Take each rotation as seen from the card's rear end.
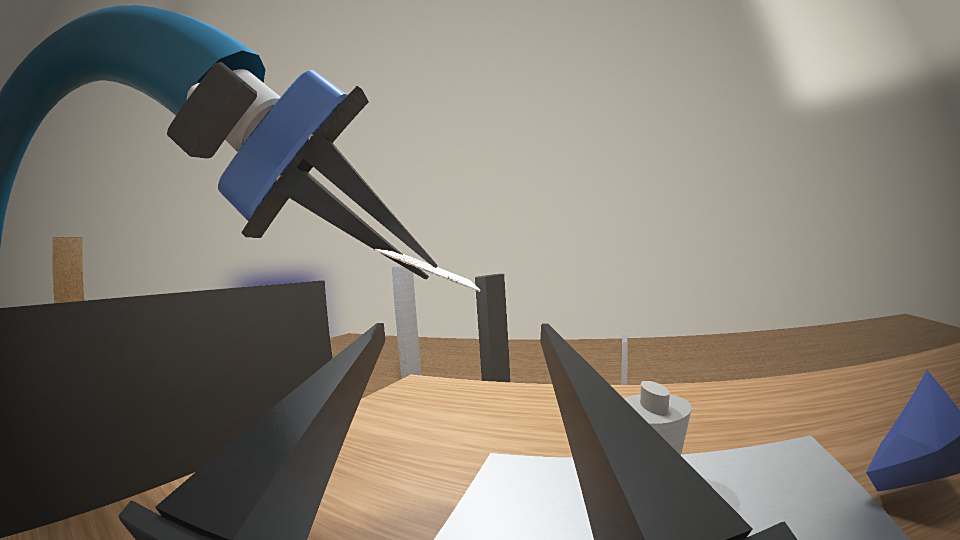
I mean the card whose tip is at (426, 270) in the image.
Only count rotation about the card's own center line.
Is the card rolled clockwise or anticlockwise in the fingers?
clockwise
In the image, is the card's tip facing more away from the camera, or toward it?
toward
